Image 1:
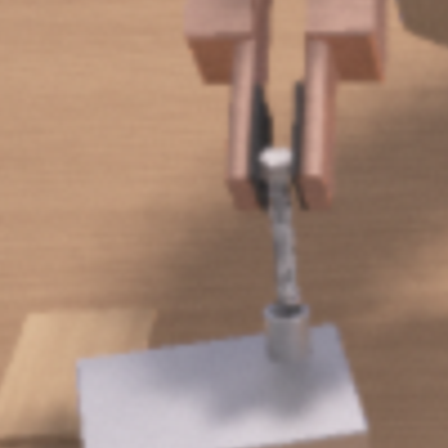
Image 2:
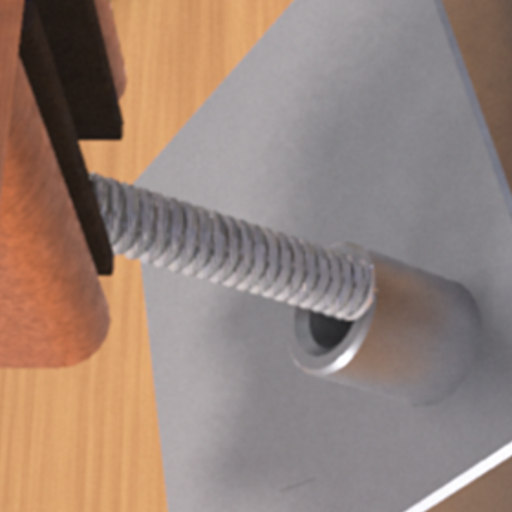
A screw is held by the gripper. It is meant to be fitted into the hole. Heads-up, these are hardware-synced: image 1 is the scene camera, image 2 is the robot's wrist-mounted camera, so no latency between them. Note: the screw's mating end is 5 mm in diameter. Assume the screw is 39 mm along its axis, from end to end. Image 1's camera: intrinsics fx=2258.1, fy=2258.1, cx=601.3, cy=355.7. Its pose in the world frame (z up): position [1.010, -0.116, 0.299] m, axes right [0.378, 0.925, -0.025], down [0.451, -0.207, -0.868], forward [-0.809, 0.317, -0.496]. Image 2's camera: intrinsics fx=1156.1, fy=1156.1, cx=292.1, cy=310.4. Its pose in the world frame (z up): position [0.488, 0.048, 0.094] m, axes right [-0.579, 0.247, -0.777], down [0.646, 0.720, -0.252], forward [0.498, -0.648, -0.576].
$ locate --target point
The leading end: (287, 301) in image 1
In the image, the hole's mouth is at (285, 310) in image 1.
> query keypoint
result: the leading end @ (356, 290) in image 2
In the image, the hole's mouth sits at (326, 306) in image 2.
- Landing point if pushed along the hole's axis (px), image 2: (359, 290)

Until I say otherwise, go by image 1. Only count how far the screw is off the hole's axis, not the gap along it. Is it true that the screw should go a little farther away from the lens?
No
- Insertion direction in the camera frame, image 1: [0.02, 0.87, 0.50]
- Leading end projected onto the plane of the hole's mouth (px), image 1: (287, 302)
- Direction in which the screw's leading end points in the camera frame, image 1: [-0.01, 0.86, 0.51]
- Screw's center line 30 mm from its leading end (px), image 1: (279, 191)
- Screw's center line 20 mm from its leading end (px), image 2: (131, 222)
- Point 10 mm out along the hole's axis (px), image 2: (224, 272)

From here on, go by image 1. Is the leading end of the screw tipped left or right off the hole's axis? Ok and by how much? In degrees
Left, 2°

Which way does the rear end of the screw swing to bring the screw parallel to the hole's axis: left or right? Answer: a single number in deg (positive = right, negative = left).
-2

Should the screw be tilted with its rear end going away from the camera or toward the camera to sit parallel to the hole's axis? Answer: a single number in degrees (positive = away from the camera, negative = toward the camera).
1

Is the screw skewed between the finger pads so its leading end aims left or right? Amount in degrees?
Left, 2°
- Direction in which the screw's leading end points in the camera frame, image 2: [0.79, 0.22, 0.58]
